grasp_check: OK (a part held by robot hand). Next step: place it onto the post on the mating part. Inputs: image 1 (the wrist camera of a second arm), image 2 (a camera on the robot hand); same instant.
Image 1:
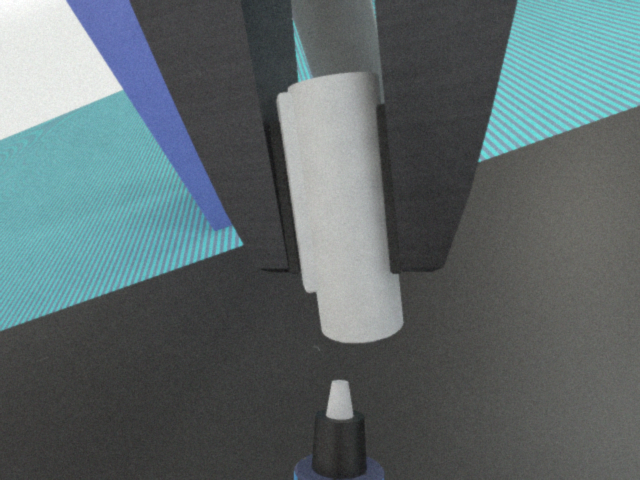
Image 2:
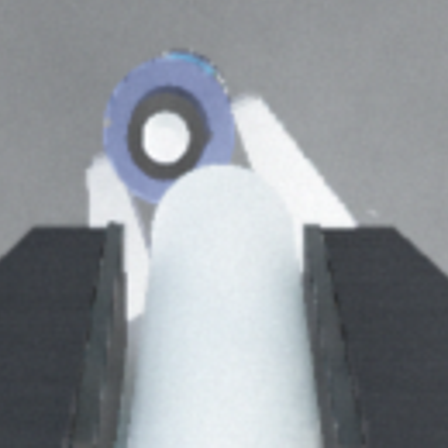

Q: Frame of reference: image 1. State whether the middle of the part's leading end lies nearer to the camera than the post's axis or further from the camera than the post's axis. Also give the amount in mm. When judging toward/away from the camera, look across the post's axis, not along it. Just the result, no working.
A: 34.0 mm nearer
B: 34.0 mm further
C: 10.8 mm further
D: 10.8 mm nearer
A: D
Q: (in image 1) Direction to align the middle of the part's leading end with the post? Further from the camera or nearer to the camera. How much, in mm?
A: further, 10.8 mm
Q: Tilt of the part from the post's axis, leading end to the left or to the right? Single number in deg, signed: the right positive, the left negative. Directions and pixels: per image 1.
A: +7
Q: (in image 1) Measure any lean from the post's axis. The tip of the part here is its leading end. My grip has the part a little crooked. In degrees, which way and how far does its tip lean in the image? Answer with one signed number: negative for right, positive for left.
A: -7°
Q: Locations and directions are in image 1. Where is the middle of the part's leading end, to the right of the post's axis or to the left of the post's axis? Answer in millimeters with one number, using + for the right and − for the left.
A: +4.7
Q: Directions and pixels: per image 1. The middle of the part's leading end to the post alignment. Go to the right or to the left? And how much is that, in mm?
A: left, 4.7 mm
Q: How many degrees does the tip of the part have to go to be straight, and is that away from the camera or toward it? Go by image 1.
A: 20°, toward the camera
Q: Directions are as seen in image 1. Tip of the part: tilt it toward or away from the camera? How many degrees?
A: Toward, 20°
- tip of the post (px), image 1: (340, 381)
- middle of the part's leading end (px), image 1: (362, 325)
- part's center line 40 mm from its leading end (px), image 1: (338, 131)
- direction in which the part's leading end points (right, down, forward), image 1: [0.13, 0.97, 0.19]
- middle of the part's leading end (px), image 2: (223, 236)
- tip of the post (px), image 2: (163, 142)
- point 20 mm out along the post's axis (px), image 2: (156, 159)
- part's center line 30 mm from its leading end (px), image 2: (224, 431)
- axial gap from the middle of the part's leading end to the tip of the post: 13.9 mm
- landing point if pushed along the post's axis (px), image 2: (222, 216)
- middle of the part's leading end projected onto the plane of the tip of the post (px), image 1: (361, 393)
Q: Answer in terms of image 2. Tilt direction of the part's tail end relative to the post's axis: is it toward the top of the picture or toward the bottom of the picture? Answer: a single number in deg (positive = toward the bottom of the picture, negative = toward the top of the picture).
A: +21
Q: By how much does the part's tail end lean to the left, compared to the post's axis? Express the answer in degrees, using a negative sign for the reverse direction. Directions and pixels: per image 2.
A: +1
